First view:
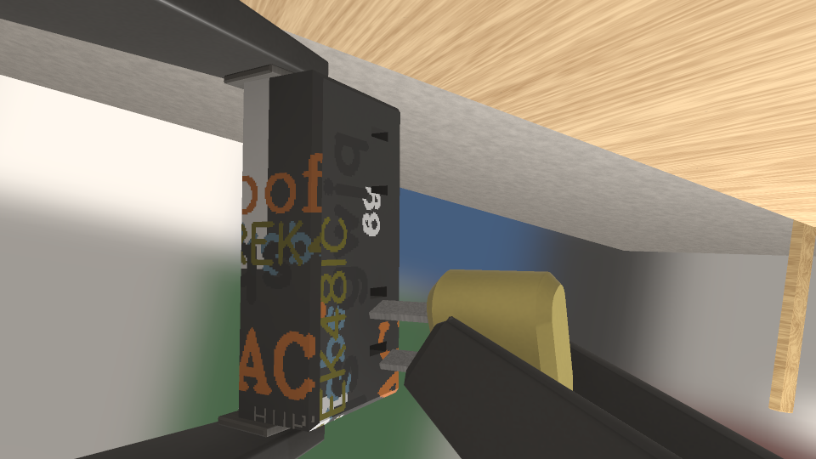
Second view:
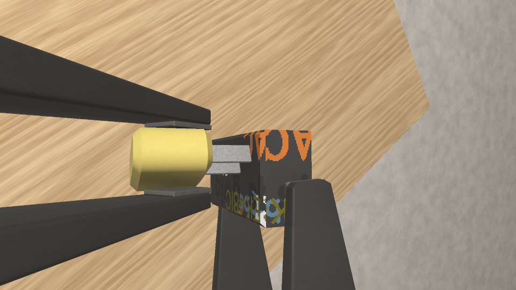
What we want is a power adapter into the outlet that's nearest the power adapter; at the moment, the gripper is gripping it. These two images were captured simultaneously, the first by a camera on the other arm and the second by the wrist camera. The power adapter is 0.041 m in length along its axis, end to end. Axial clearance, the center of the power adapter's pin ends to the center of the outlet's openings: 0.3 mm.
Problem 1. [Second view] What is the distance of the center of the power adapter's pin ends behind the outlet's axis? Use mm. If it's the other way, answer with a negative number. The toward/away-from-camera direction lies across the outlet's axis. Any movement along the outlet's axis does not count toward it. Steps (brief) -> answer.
The second view: leading end at (244, 160), outlet at (242, 160)
The first view: leading end at (380, 334), outlet at (378, 320)
Let g be the gap along the axis, d the offset away from the second view's camera, and s the offset downward in the second view
s ≈ -0.3 mm
In the second view it looks -0.7 mm out along the axis: 0.94 g + 0.34 d = -0.7
In the first view it looks 3.0 mm across the axis (down is positive): -0.99 d + 0.16 s = 3.0
Solving: g = 0.4 mm, d = -3.1 mm
Answer: -3.1

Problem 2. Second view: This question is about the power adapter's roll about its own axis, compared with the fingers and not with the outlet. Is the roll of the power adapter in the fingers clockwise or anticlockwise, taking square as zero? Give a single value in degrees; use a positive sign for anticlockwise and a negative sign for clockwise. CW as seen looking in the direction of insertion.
21

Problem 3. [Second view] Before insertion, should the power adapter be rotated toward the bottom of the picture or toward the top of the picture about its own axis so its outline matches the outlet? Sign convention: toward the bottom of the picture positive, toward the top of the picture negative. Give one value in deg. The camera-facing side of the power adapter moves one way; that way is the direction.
21

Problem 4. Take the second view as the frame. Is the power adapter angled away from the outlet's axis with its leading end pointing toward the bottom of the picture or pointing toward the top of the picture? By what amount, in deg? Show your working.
Leading end at (244, 160)
30 mm back along its center line: (164, 160)
If it were straight, that would be at (164, 160)
The difference has a component of 0.0 px toward the top of the picture
At about 2.85 px/mm, that's 0.0 / 2.85 = 0.0 mm
Its back end leans asin(0.0 / 30) = 0° that way
Answer: 0°

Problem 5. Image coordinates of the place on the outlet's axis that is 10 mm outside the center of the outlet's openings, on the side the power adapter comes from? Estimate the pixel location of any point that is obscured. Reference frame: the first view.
(417, 323)

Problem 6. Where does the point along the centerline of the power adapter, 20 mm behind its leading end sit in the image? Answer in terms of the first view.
(461, 341)

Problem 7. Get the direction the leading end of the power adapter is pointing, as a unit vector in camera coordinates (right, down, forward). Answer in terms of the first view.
[-0.88, 0.01, 0.48]

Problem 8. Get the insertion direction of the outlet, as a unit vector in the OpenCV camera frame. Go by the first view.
[-0.88, 0.01, 0.48]

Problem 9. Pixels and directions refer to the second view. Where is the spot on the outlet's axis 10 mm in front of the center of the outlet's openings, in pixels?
(218, 161)

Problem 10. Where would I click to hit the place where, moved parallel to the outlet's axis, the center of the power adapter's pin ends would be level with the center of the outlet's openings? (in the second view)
(245, 160)

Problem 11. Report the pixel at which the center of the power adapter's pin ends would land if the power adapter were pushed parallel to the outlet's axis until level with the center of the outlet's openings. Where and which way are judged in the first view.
(379, 334)
